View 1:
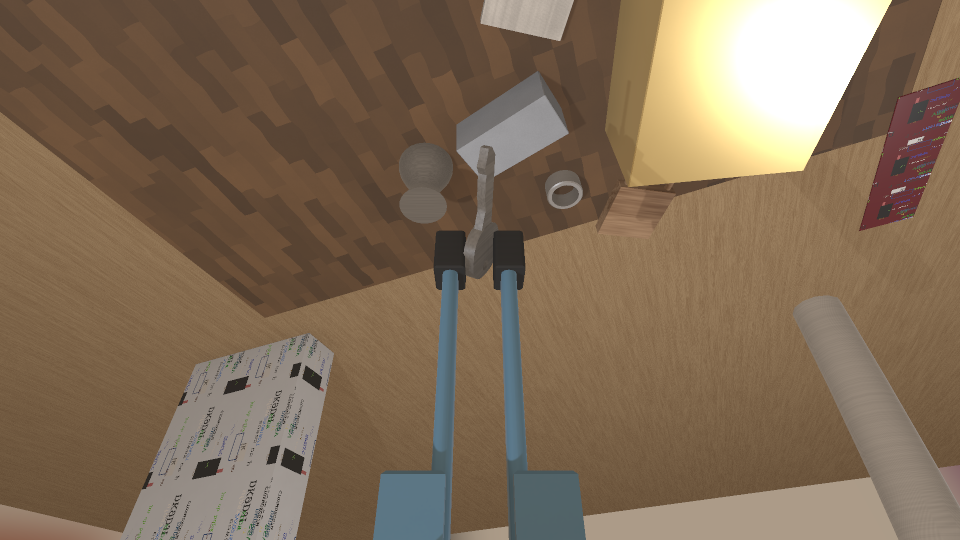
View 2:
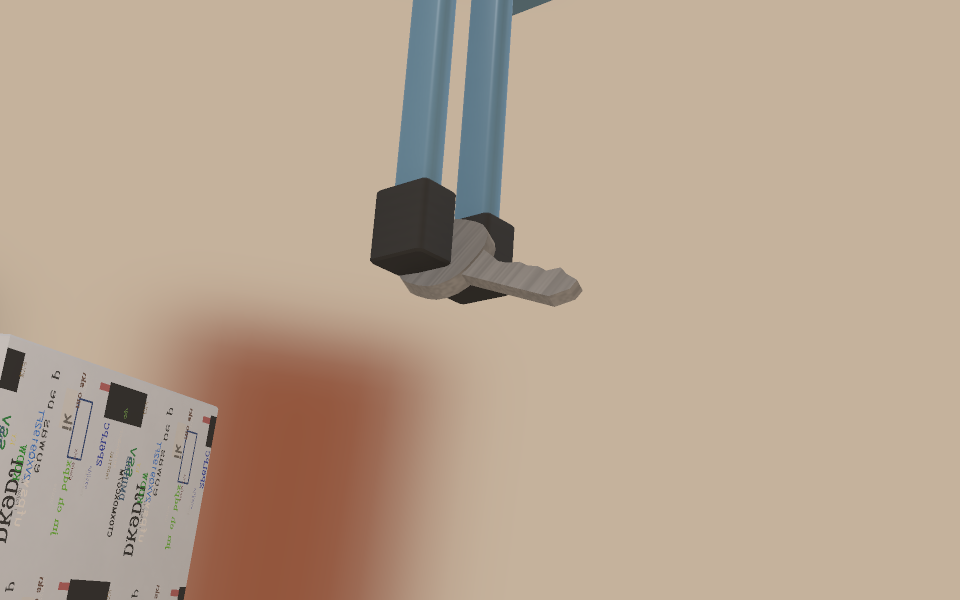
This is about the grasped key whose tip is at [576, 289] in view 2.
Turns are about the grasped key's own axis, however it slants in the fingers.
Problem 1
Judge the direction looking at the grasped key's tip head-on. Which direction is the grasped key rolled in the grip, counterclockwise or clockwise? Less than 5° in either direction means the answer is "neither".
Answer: Clockwise
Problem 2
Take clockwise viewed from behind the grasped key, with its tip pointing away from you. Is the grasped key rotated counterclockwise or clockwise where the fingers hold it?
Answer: Counterclockwise
